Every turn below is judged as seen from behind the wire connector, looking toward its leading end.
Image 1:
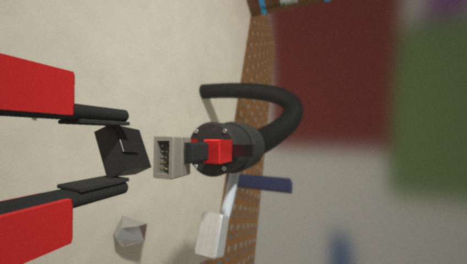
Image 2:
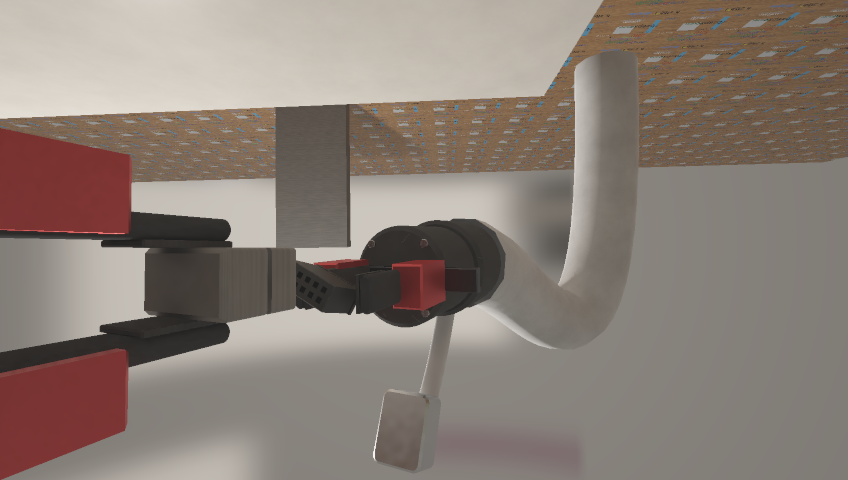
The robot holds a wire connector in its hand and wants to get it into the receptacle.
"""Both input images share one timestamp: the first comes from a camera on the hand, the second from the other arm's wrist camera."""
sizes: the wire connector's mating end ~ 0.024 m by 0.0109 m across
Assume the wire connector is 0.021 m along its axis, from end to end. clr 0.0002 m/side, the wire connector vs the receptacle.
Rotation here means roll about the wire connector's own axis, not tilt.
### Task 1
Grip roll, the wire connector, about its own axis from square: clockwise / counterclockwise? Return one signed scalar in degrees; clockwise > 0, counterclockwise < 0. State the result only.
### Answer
-24
